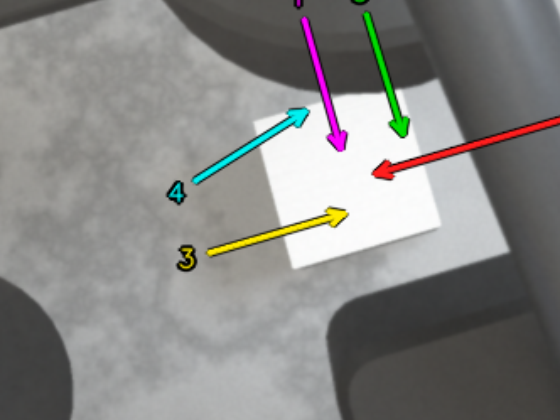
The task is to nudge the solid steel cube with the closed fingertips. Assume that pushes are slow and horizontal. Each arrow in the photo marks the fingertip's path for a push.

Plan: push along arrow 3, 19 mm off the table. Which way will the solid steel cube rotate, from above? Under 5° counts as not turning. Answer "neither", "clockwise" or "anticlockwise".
anticlockwise
